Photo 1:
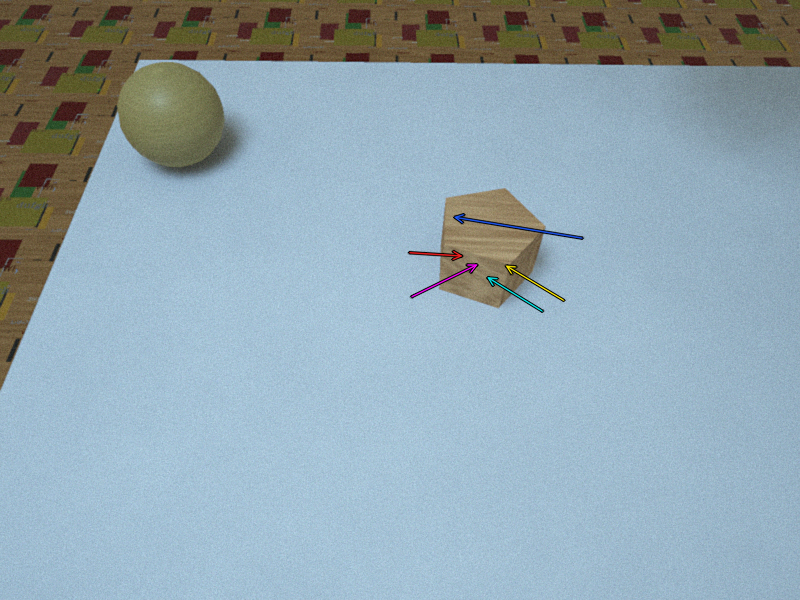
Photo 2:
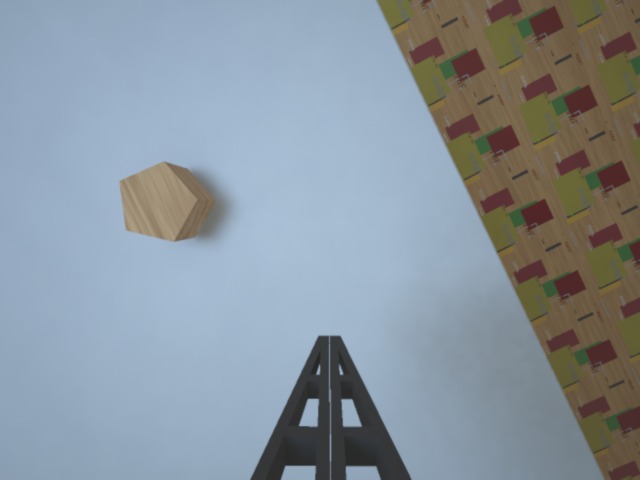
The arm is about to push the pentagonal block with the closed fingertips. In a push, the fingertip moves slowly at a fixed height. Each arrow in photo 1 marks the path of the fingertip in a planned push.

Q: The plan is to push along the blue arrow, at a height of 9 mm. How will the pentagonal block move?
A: It slides, and turns counterclockwise by about 40° (seen from above).
